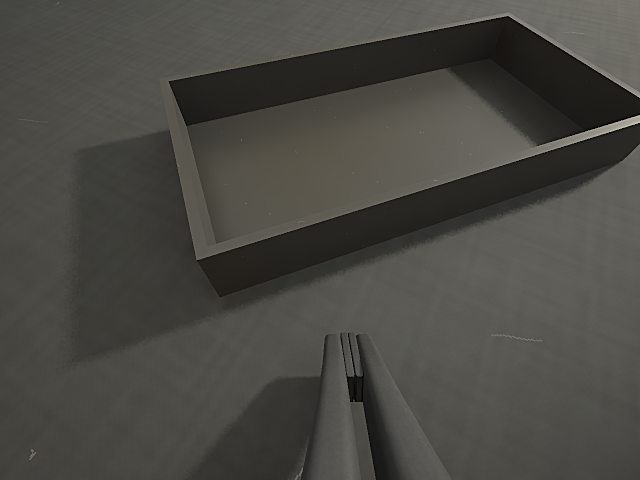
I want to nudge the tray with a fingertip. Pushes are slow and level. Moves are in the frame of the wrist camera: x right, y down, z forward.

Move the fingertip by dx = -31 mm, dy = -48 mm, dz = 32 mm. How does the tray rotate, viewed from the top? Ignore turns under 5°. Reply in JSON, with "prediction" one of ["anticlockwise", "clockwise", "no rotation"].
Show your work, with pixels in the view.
The push goes from (347, 344) to (269, 208).
In the view, it goes mostly up.
The center of mass is at (396, 130).
The push's line passes left of the center of mass.
Pushing up, left of the center of mass, turns it clockwise.
Answer: {"prediction": "clockwise"}

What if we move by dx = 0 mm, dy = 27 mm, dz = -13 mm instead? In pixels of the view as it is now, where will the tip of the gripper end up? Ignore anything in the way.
(351, 452)

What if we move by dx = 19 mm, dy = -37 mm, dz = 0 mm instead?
(403, 231)

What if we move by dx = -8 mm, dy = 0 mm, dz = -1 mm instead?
(324, 344)
